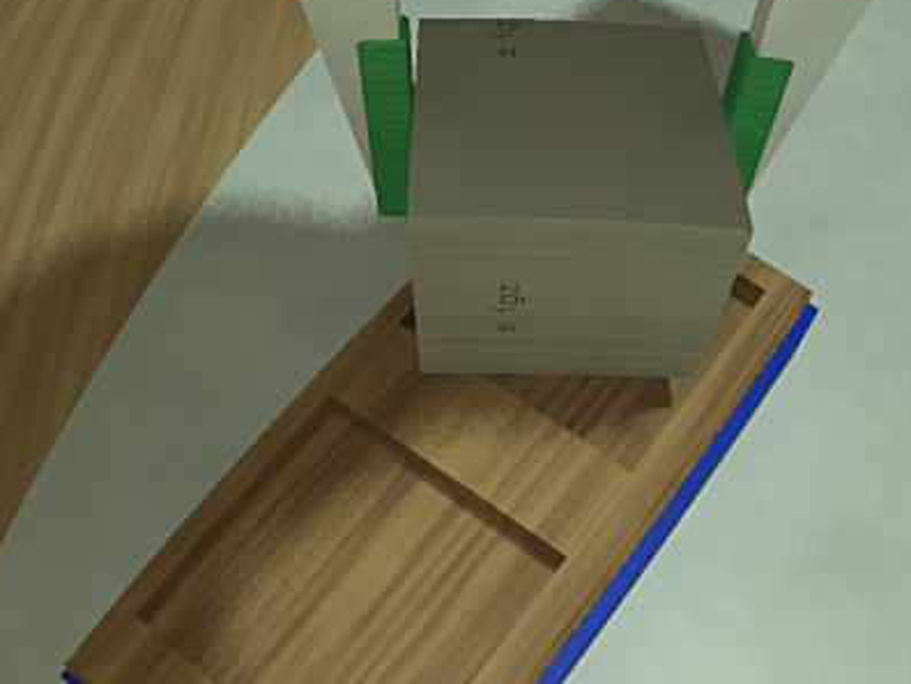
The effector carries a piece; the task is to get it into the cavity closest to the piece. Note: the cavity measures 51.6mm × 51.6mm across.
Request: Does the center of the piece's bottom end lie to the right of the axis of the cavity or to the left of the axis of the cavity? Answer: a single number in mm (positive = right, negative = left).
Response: -7.8
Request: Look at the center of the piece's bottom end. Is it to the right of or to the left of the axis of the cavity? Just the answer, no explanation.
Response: Left
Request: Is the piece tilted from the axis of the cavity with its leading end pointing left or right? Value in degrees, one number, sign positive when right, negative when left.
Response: -0.1
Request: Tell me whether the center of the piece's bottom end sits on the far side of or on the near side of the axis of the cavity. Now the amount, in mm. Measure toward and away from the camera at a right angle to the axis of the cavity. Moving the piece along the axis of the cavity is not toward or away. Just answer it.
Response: Far side, 4.2 mm
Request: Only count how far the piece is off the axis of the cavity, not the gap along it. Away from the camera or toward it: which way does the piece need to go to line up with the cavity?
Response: toward
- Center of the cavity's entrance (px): (589, 301)
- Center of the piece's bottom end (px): (553, 267)
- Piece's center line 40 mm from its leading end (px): (572, 109)
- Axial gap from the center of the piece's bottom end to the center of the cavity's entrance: 3.4 mm
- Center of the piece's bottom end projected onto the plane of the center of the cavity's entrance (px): (551, 278)
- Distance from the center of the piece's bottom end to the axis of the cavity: 8.9 mm
